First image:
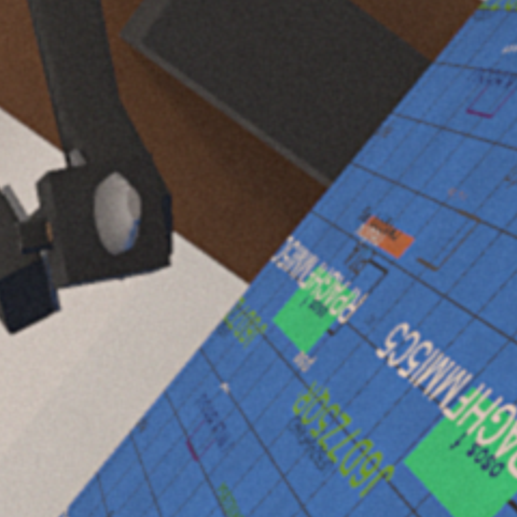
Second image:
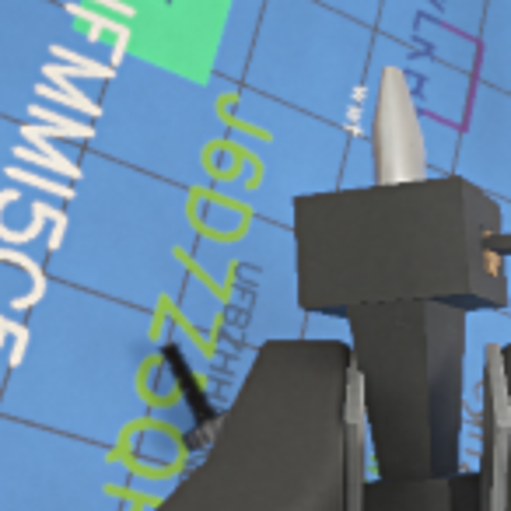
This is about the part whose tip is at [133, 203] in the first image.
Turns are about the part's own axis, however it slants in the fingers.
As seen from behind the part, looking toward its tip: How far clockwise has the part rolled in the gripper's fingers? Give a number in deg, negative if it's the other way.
-16

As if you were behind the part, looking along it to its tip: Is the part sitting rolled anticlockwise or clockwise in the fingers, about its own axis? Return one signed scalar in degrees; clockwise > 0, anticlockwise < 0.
-16
